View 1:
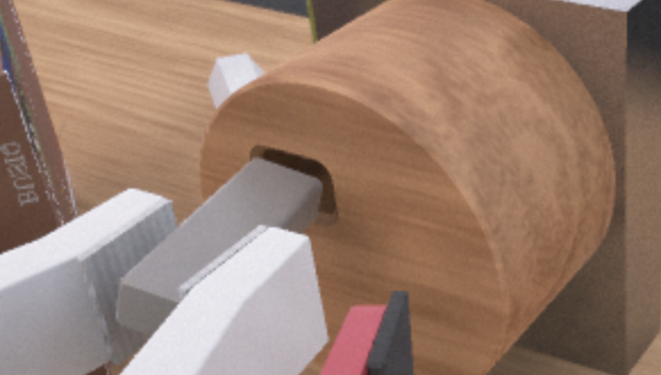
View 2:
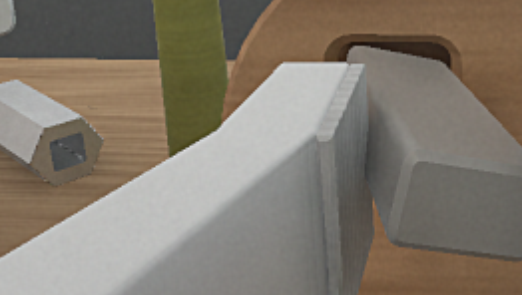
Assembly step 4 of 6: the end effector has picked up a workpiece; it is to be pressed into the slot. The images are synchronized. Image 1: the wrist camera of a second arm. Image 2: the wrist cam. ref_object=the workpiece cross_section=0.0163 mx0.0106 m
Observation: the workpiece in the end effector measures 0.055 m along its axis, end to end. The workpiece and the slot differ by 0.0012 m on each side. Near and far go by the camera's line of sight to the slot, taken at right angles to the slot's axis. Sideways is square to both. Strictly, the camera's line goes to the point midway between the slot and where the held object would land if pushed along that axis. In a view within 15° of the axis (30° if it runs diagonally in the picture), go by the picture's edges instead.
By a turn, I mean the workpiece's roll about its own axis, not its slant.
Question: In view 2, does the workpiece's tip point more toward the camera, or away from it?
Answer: Away

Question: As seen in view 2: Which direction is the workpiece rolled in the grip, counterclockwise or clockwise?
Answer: Clockwise
